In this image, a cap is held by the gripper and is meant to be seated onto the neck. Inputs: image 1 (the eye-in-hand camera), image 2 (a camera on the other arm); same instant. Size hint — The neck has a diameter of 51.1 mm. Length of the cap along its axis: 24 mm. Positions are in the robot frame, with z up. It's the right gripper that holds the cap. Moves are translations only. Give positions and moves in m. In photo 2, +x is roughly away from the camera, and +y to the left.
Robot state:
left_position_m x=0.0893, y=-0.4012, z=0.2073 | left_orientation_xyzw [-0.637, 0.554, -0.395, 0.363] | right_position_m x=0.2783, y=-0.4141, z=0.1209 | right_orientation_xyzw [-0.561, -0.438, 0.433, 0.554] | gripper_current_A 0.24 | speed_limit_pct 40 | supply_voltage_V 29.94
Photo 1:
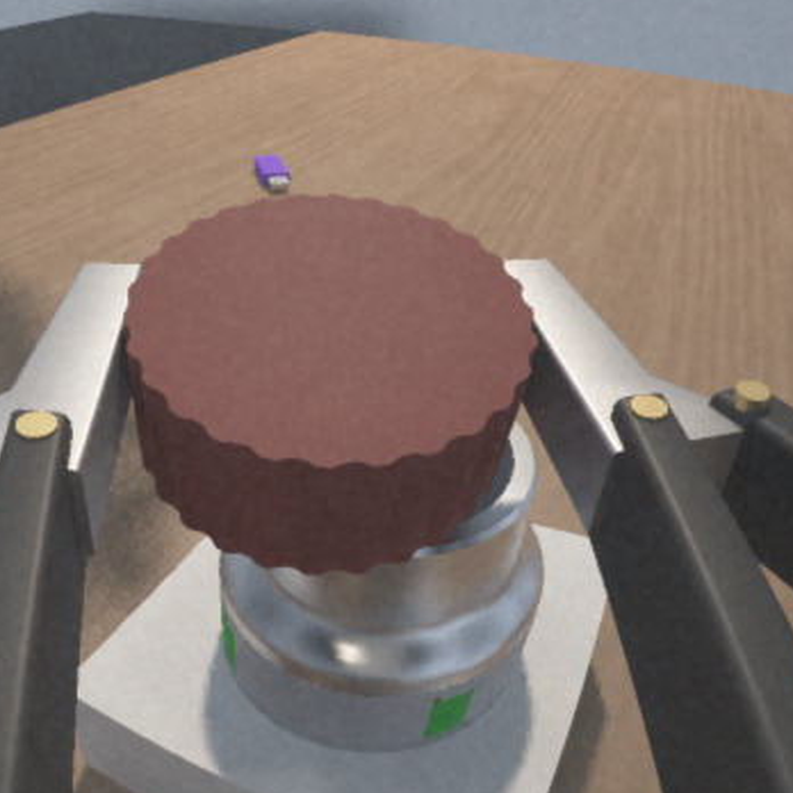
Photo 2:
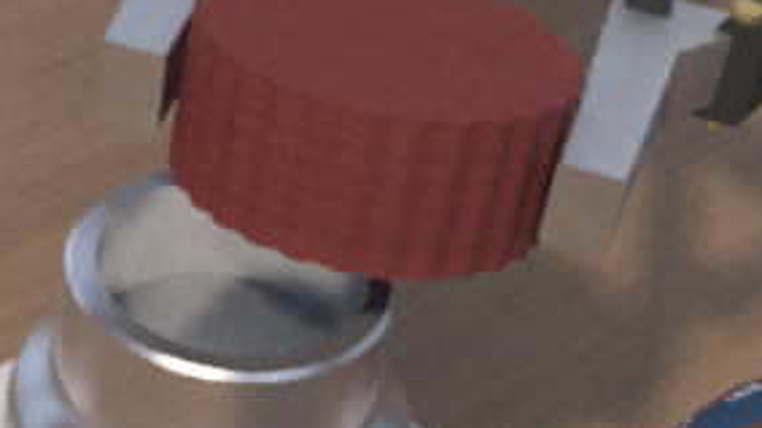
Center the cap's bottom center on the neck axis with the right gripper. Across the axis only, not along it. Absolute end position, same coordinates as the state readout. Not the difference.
x=0.2735, y=-0.3973, z=0.1209
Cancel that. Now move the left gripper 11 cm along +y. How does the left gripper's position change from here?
x=0.0000, y=0.1100, z=0.0000
